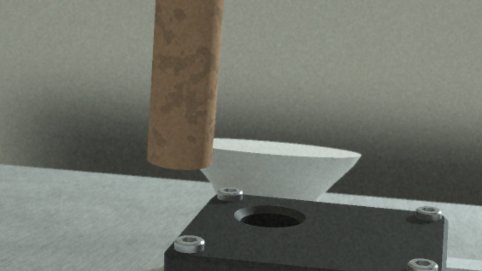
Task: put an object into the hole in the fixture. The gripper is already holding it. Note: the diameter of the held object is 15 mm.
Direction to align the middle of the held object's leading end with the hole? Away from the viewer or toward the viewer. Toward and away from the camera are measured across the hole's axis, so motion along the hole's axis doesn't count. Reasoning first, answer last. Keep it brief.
Tip at (179, 160), hole at (270, 216)
Gap along the axis ≈ 17.3 mm
Pushed straight in, it lands at (178, 230)
Its miss has a component of 17.3 px toward the viewer
Scale that way ≈ 1.25 px/mm
Offset = 17.3 / 1.25 = 13.8 mm
Answer: away
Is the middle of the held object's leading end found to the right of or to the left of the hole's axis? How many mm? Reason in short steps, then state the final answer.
Tip at (179, 160), hole at (270, 216)
Gap along the axis ≈ 17.3 mm
Pushed straight in, it lands at (178, 230)
Its miss has a component of 90.9 px to the left
Scale that way ≈ 4.05 px/mm
Offset = 90.9 / 4.05 = 22.4 mm
Answer: left, 22.4 mm
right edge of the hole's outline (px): (299, 217)
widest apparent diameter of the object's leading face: 64 px
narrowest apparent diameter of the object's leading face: 17 px
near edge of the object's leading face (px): (177, 169)
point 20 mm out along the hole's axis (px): (273, 140)
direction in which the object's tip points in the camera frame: [-0.12, 0.94, 0.33]
